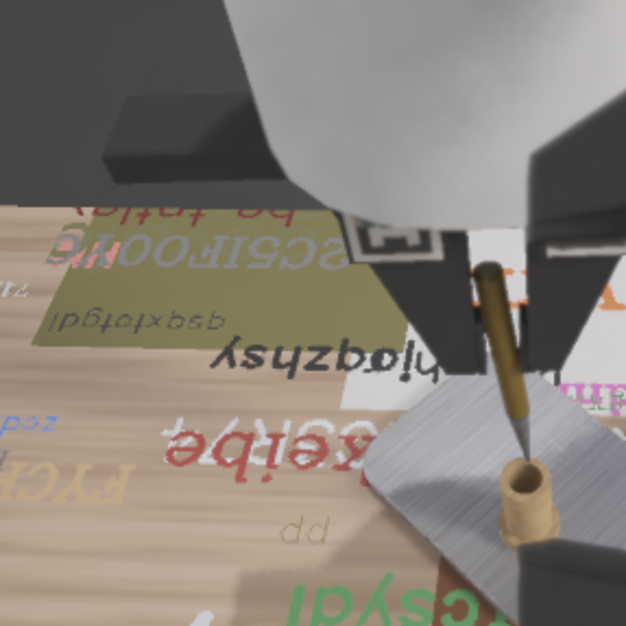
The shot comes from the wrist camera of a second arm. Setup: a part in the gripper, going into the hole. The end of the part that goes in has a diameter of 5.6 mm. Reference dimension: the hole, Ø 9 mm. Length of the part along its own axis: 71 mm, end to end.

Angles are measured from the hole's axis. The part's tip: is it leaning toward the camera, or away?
toward
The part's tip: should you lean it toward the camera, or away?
away
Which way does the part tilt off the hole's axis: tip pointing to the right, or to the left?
Right
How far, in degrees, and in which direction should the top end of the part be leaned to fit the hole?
4° to the right
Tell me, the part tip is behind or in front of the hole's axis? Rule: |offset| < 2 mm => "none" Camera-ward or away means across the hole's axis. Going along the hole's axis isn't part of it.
Behind
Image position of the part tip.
[528, 460]
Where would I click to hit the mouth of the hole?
[525, 478]
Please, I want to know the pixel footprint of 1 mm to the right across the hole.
3.9
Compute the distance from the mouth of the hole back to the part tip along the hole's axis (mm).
0.2
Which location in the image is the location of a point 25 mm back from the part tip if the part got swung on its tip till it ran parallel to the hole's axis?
[524, 407]
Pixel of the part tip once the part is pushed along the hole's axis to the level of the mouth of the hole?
[528, 460]
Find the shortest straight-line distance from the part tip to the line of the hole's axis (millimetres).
5.3
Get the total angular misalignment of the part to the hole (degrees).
4
